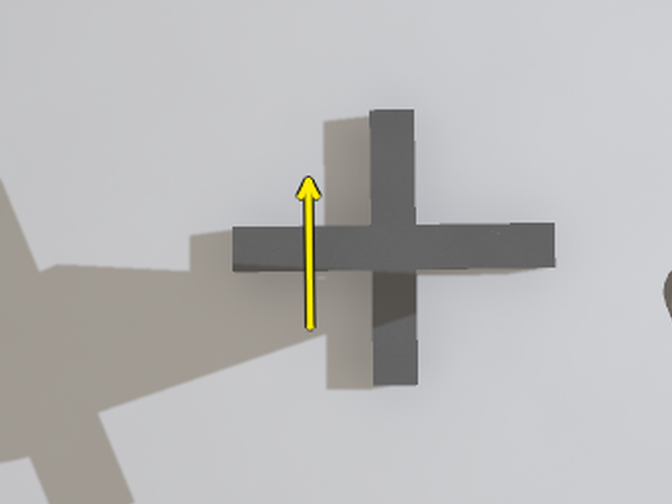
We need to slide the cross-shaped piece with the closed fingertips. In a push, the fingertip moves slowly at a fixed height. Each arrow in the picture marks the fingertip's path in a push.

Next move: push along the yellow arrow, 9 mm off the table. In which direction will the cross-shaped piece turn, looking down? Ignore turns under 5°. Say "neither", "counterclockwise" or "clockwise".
clockwise
